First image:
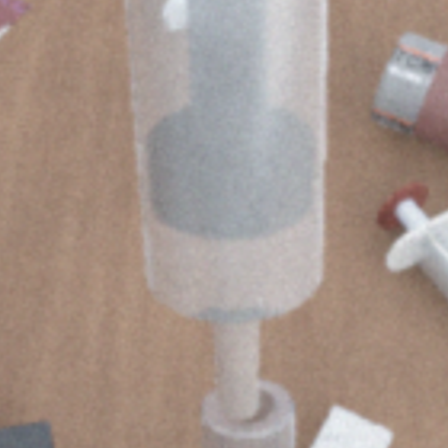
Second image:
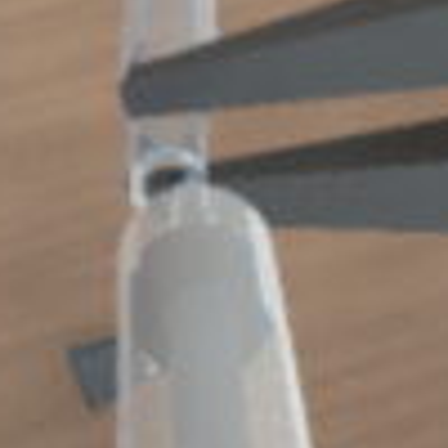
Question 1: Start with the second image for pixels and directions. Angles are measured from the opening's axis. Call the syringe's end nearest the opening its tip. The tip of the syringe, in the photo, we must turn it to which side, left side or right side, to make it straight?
right

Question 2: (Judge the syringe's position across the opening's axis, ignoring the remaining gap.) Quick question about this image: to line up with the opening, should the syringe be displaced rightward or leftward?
It should be displaced leftward.
